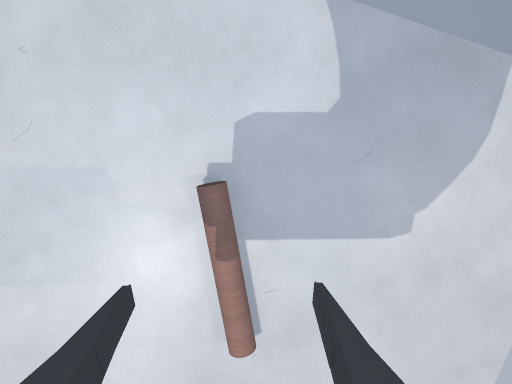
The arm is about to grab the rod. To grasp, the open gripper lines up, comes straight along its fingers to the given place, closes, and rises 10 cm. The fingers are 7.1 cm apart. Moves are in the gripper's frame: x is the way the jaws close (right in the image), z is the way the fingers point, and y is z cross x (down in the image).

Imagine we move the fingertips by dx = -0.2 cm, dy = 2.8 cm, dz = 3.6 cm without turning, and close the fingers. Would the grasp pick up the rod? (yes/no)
no

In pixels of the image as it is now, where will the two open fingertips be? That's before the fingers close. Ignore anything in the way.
[160, 287] and [291, 285]
